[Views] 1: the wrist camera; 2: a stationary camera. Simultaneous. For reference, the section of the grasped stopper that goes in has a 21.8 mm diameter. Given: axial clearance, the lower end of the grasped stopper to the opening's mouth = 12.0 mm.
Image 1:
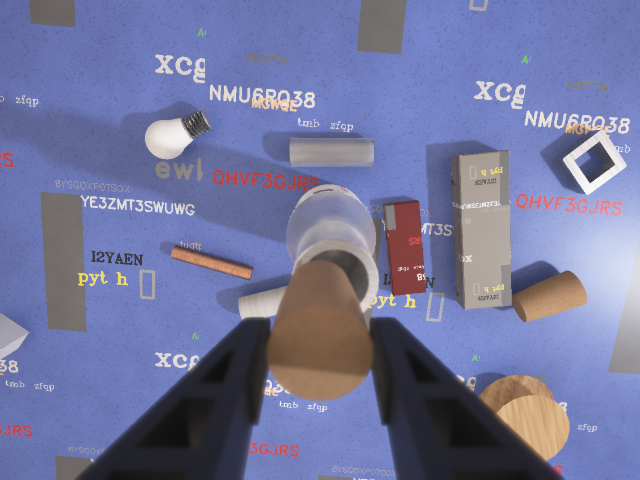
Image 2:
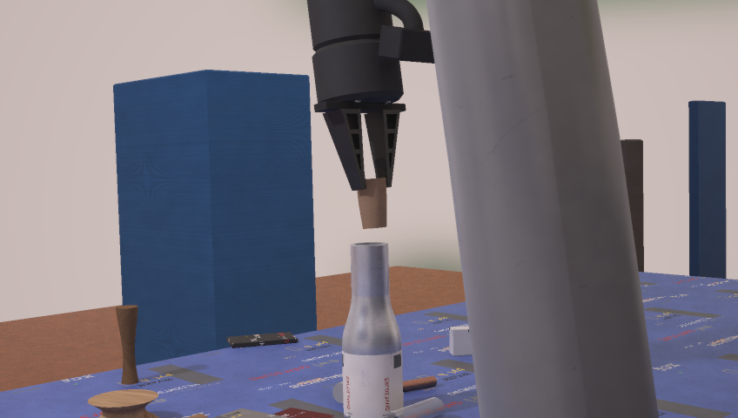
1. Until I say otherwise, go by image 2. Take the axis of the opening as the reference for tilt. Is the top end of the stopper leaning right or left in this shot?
Left.
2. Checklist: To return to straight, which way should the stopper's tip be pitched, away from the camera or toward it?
The tip should be pitched 2.1° away from the camera.
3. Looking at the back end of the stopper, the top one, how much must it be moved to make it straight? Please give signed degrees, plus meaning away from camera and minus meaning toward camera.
-2.1°
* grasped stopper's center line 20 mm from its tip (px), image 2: (372, 201)
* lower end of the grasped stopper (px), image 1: (319, 288)
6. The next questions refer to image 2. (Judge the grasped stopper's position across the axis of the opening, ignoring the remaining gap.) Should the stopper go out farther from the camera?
No
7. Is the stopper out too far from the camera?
Yes
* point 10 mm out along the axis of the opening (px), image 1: (336, 292)
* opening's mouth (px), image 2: (369, 243)
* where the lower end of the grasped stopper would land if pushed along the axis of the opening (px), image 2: (375, 243)
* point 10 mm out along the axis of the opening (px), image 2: (368, 230)
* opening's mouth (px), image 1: (335, 282)
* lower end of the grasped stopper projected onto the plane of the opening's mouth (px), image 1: (319, 277)
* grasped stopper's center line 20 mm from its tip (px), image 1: (319, 318)
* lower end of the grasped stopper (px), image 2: (374, 227)
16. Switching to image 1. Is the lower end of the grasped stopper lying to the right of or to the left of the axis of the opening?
left
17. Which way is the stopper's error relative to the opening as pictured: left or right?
Left
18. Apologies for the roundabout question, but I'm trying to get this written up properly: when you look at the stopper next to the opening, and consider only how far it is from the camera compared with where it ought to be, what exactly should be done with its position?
Move it farther from the camera
